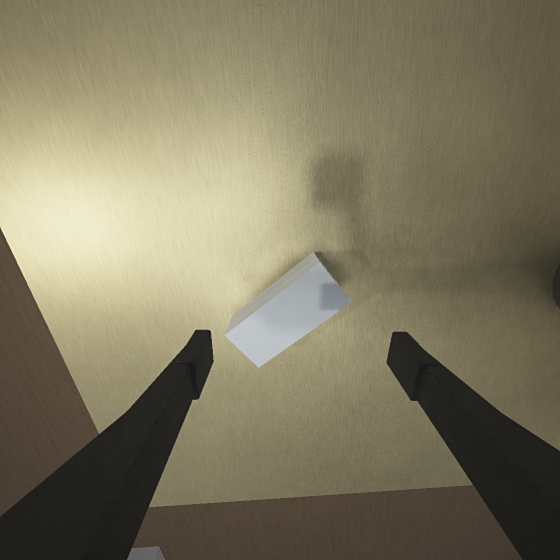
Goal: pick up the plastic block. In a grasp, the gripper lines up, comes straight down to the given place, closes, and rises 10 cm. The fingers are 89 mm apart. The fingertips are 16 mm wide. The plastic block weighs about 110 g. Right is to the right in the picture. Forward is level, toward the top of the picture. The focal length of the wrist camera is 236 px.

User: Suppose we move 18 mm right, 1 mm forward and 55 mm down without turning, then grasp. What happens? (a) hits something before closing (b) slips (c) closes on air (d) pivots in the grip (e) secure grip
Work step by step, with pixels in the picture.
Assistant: Open fingertips: (257, 299) and (380, 301)
Their height above the table: 37 mm
Way in: clear.
Between the pads: nothing. They close 4 mm short of it.
Answer: c

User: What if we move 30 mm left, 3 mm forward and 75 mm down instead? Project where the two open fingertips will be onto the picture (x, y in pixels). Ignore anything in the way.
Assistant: (199, 286) and (310, 288)

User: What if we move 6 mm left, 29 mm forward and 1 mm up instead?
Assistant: (192, 294) and (384, 296)

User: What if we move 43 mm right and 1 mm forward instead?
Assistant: (297, 343) and (472, 345)

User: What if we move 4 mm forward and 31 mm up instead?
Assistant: (190, 386) and (425, 388)
